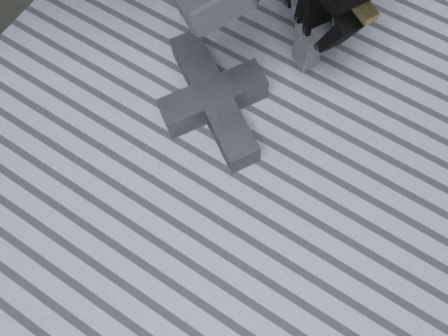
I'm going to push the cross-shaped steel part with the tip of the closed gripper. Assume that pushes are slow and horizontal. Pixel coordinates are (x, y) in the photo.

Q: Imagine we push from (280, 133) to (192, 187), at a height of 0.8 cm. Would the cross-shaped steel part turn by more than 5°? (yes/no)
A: yes
